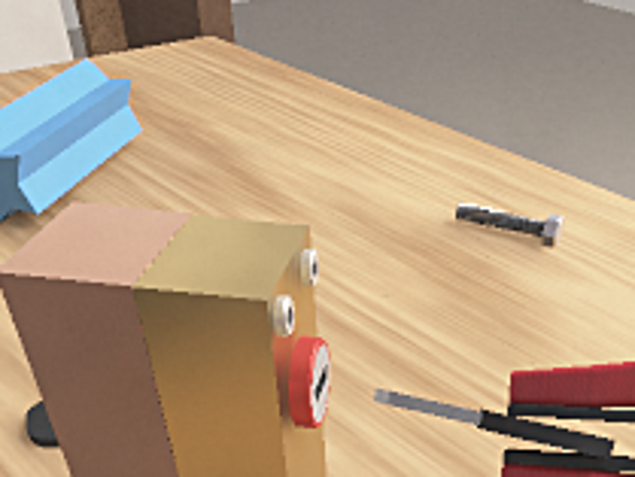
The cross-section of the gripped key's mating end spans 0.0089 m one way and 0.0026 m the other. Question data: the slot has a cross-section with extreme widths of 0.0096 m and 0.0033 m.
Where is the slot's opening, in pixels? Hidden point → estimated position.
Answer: [320, 384]
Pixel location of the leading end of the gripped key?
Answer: [375, 394]
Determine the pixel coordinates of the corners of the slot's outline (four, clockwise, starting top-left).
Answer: [325, 363], [326, 378], [315, 405], [314, 390]
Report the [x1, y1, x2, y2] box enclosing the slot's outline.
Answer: [314, 363, 326, 405]
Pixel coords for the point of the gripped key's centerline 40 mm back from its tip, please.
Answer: [573, 439]
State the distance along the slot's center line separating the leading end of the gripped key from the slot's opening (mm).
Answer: 11.4 mm
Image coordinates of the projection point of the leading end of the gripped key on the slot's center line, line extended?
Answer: [376, 390]
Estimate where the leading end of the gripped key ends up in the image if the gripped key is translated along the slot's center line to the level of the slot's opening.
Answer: [318, 388]
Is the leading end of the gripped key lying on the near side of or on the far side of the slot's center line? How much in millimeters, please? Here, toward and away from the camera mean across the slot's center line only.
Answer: Can't tell exactly from this view: somewhere between 5.0 mm to the near side and 7.0 mm to the far side. A closer look or another angle would help.
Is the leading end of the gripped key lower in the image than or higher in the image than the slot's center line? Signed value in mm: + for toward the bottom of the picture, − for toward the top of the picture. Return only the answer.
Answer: 0.8
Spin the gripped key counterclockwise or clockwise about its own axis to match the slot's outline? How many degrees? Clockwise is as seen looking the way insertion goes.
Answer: Can't tell exactly from this view: somewhere between 20.0 deg counterclockwise and 51.0 deg counterclockwise. I'd look again from closer, or from another side.
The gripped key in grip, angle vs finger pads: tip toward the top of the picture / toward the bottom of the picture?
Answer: up
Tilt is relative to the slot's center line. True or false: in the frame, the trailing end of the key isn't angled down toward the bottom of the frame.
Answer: False
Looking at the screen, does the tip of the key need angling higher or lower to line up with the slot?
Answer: Lower
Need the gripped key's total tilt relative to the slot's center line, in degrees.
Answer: 7.3 deg
